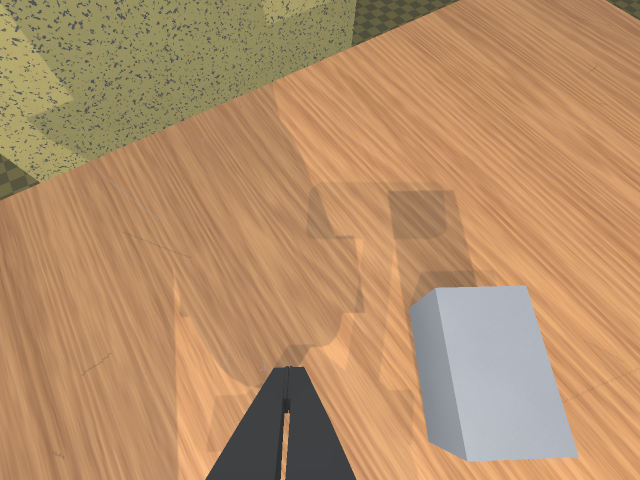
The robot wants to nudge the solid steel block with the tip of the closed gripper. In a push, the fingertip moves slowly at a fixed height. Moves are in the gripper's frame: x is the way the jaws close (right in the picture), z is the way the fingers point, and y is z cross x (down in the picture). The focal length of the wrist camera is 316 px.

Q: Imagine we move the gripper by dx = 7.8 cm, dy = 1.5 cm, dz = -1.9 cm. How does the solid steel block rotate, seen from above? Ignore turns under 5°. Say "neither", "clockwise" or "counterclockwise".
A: counterclockwise

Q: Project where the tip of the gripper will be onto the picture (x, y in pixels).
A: [483, 433]

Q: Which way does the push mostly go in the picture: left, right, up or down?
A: right

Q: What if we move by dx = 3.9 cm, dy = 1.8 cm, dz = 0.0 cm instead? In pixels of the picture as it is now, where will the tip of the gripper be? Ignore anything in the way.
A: [376, 397]

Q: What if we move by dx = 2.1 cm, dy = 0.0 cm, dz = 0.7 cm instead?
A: [336, 358]

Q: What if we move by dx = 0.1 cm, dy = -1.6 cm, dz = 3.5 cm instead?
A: [294, 291]
